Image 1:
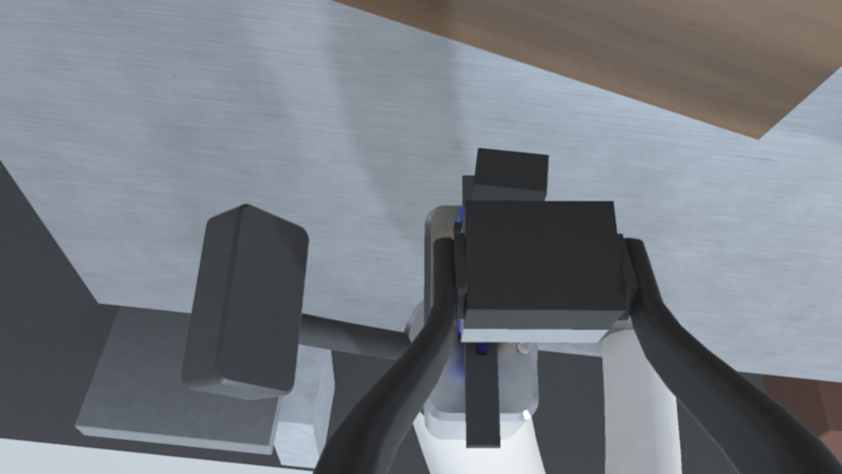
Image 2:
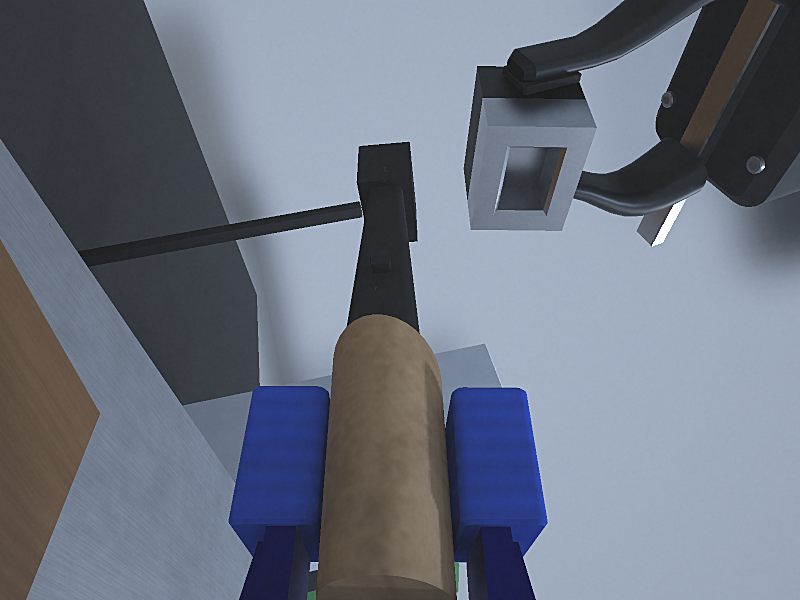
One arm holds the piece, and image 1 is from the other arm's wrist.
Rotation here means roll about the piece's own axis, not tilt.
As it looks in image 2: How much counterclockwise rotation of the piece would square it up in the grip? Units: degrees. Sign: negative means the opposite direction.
-7
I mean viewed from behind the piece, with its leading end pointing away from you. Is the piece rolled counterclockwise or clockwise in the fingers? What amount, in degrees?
counterclockwise, 7°
